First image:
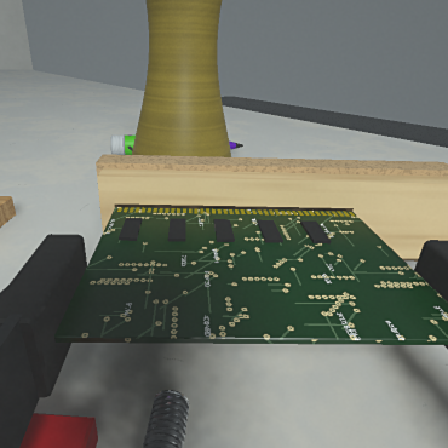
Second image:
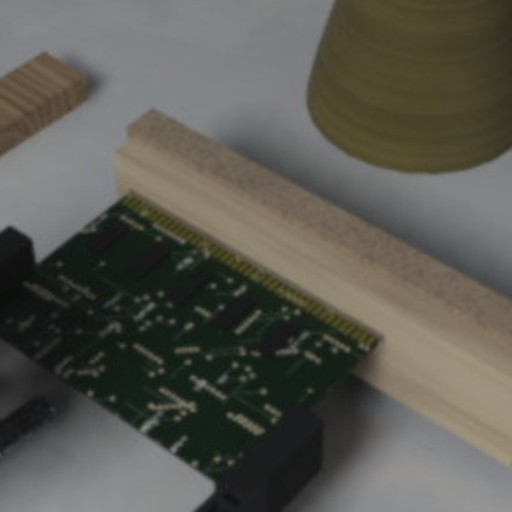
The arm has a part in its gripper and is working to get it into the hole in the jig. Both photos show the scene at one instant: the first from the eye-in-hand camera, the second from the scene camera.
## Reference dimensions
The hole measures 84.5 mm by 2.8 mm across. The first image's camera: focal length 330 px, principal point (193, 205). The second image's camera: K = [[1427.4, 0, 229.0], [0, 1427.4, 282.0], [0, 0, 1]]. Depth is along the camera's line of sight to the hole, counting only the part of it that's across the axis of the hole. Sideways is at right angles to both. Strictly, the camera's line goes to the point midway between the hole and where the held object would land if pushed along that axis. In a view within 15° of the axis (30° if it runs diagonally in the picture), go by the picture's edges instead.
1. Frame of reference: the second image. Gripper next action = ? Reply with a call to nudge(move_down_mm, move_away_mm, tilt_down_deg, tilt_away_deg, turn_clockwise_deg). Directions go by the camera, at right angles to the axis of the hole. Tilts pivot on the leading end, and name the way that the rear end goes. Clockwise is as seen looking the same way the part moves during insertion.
nudge(0.1, -0.1, 0, 0, 0)
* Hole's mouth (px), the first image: (234, 209)
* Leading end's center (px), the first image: (234, 211)
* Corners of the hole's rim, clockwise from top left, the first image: (116, 203), (351, 208), (349, 215), (117, 211)
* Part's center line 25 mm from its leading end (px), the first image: (246, 249)
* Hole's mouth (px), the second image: (250, 261)
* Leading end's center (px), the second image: (247, 264)
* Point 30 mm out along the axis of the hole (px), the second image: (173, 328)
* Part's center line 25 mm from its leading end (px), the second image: (183, 320)
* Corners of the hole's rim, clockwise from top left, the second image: (131, 189), (382, 333), (381, 341), (132, 197)
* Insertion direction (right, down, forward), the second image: [0.64, -0.56, 0.53]
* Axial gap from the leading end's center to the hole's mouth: 1 mm
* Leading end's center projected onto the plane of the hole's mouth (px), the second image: (250, 261)
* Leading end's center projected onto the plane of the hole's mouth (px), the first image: (234, 209)
